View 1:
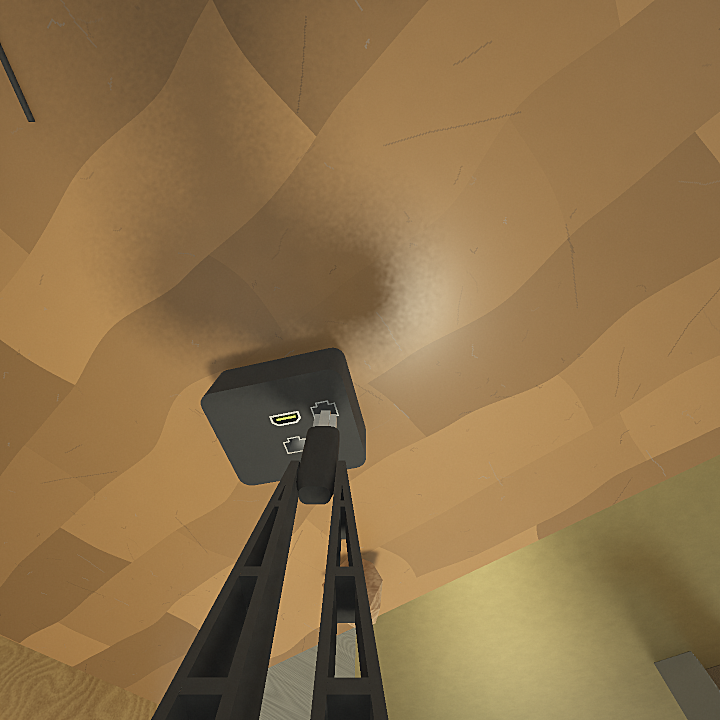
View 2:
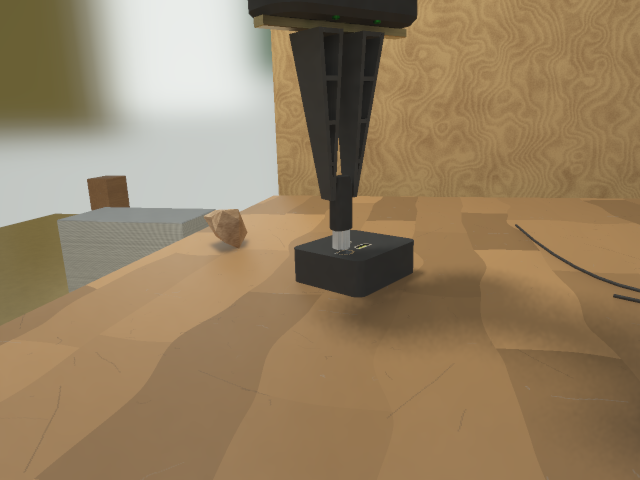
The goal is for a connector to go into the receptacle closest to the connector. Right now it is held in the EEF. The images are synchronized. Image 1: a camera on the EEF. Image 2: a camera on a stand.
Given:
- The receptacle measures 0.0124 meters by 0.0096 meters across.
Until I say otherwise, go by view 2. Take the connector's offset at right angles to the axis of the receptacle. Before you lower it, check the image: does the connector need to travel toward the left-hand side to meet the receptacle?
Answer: No
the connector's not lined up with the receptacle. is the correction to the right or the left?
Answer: to the right
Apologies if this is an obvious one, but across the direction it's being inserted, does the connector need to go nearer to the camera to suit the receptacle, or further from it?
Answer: nearer
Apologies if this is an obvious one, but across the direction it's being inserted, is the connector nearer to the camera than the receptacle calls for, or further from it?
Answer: further
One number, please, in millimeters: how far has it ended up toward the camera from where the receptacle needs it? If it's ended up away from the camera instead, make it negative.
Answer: -2 mm
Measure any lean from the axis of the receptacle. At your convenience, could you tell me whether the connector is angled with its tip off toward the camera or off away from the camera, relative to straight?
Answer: Away
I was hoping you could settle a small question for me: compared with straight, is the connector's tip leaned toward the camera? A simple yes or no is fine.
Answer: No
